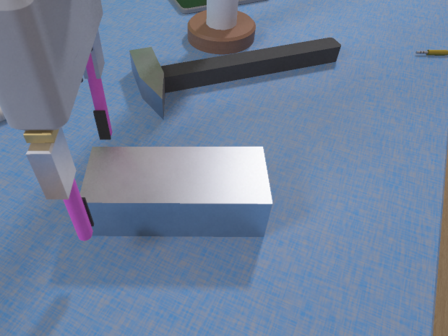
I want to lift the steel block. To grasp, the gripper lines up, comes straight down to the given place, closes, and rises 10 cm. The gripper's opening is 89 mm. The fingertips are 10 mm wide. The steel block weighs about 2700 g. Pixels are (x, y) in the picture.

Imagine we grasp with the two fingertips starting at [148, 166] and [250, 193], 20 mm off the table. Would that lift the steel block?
No.
